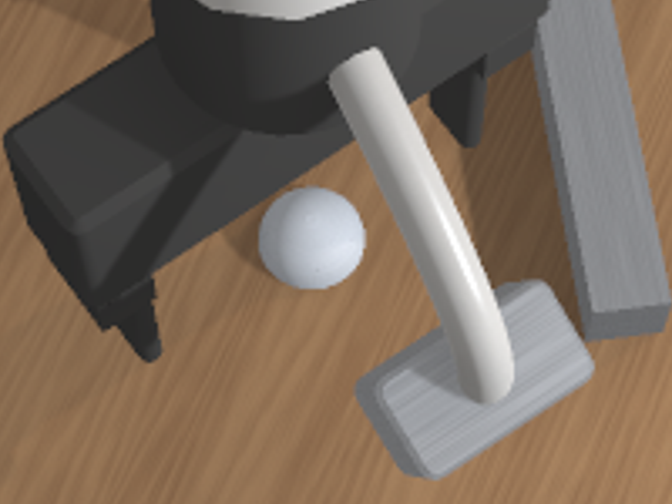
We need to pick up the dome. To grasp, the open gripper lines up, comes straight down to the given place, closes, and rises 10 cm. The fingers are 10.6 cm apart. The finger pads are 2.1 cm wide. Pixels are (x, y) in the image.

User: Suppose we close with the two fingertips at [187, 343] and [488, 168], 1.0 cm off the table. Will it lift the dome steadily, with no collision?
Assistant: No.
